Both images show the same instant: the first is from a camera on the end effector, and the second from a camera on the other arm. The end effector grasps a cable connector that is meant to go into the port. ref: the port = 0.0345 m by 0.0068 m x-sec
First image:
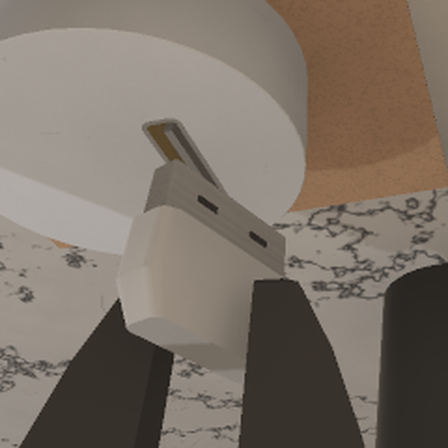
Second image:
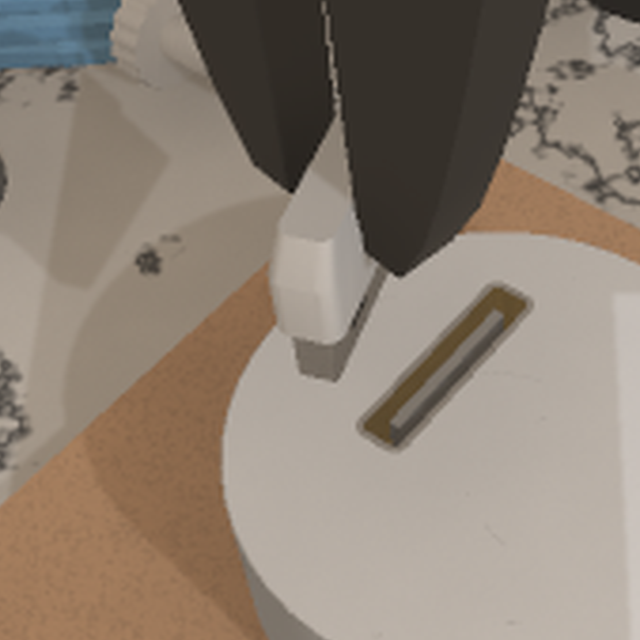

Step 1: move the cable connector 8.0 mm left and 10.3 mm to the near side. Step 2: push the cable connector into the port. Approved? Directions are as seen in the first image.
Not yet. That move goes the wrong way. Twist the cable connector 19° clockwise, as seen from its back end. Shift the cable connector 8.0 mm left and 10.3 mm to the far side. Then slide it straight in.
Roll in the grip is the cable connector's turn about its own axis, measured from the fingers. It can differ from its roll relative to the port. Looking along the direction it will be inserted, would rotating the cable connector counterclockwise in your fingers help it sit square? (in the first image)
No
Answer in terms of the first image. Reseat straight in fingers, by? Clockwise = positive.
+28°
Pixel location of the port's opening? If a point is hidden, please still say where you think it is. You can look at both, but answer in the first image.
(192, 171)
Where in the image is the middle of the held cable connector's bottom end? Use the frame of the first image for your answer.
(224, 205)
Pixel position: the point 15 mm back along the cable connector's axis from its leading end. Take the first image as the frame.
(214, 280)
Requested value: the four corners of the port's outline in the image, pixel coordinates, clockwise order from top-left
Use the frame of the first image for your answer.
(144, 126), (174, 120), (233, 209), (207, 213)
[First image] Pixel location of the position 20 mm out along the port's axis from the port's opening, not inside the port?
(175, 255)
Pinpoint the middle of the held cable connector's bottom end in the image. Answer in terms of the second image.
(358, 292)
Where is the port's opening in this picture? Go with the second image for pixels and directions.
(448, 363)
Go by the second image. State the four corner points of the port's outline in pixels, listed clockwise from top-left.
(495, 285), (530, 303), (396, 449), (360, 427)
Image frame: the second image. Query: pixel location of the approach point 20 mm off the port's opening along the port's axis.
(442, 279)
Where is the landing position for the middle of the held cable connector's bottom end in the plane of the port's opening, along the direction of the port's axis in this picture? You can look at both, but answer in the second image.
(366, 350)
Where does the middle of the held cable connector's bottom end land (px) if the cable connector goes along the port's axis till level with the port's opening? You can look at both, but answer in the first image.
(232, 148)
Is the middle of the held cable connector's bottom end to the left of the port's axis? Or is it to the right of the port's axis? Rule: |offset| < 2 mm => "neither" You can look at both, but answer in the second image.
Left
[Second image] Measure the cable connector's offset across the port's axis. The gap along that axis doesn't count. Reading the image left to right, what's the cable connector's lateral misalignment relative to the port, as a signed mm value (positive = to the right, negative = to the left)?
-12.4 mm
